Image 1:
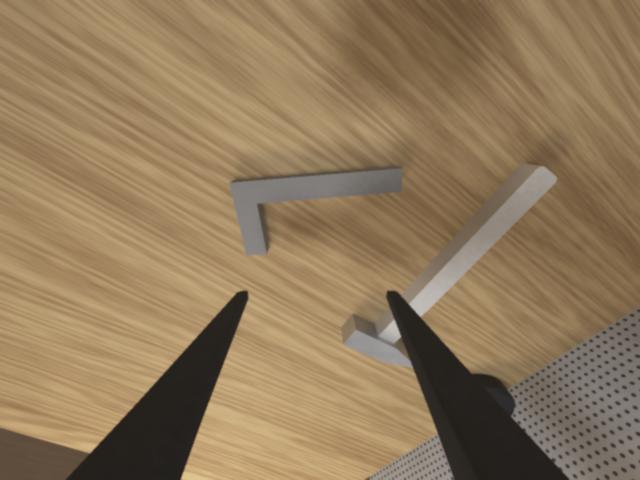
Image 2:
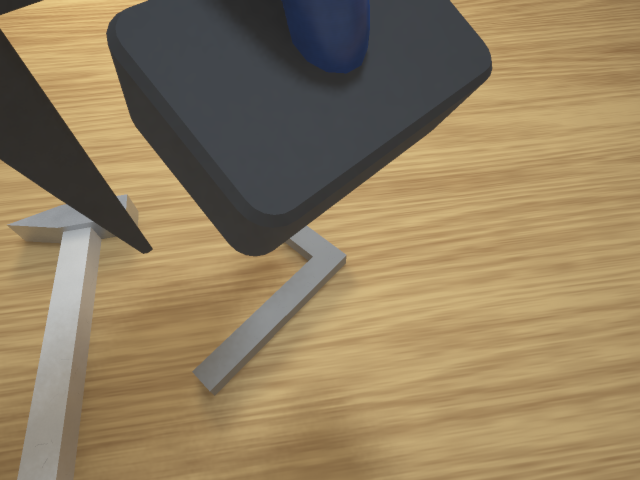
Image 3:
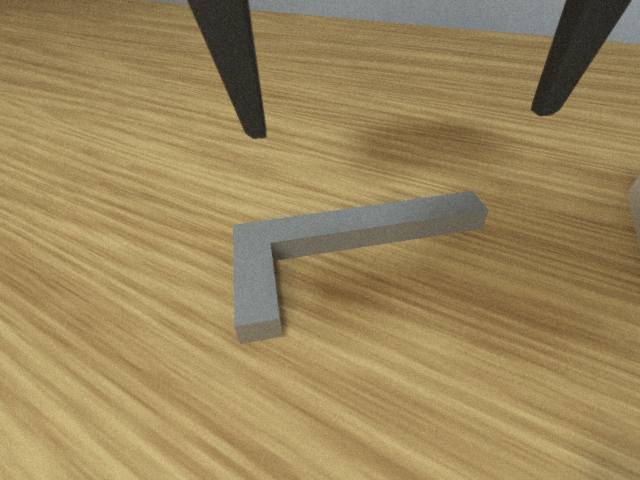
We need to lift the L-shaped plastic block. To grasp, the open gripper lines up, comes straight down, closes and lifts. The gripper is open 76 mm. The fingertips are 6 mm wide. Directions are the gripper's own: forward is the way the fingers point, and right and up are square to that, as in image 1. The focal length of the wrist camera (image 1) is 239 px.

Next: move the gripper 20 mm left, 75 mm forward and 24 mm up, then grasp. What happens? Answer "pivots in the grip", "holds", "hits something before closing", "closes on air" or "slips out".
hits something before closing

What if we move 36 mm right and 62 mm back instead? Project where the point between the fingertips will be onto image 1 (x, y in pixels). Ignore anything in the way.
(429, 415)

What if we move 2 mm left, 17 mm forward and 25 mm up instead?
(314, 240)

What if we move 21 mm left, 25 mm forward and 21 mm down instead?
(287, 297)

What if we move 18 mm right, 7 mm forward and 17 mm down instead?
(347, 309)
